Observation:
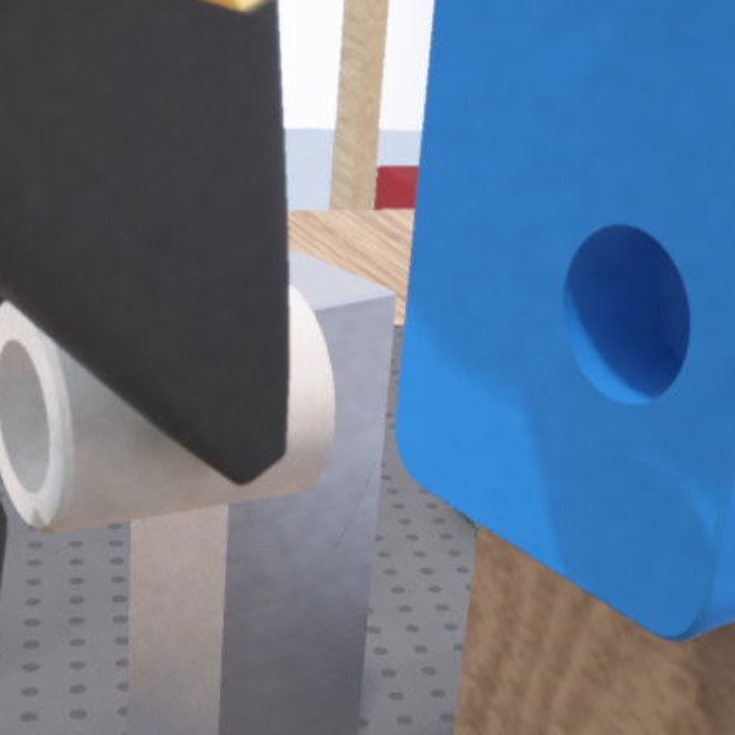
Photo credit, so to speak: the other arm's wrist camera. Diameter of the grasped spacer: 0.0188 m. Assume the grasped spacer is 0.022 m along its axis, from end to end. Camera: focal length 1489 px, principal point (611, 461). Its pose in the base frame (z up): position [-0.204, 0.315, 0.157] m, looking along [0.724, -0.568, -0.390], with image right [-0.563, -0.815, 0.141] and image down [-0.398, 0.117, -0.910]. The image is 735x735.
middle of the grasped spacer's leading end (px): (281, 386)
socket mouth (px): (624, 315)
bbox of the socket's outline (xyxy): [563, 225, 690, 404]
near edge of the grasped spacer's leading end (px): (332, 377)
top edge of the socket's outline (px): (609, 225)
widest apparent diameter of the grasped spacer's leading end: 215 px
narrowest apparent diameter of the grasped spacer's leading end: 97 px
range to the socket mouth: 16.1 cm
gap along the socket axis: 43 mm
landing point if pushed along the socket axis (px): (629, 327)
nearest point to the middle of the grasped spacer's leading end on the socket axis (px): (276, 371)
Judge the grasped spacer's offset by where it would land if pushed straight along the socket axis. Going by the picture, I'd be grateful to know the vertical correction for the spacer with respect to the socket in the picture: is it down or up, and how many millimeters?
Up, 1 mm
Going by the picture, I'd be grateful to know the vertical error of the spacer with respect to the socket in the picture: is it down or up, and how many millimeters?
Down, 1 mm
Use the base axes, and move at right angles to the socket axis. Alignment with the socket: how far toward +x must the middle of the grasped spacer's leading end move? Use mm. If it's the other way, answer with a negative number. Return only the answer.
+1
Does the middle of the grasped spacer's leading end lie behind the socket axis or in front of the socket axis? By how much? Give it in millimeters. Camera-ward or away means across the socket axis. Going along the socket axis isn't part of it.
0 mm
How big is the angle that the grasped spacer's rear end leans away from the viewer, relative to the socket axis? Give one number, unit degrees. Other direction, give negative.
+4.7
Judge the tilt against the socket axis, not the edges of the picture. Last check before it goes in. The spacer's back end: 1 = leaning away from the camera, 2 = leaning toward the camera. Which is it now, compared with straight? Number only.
1
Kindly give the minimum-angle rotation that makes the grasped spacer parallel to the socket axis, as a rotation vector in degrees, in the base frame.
[0, 0, 5]
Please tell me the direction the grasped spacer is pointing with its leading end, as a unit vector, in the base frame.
[0.07, -1.00, -0.01]
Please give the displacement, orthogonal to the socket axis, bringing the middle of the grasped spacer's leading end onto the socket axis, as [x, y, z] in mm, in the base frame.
[1.0, 0.2, 1.1]
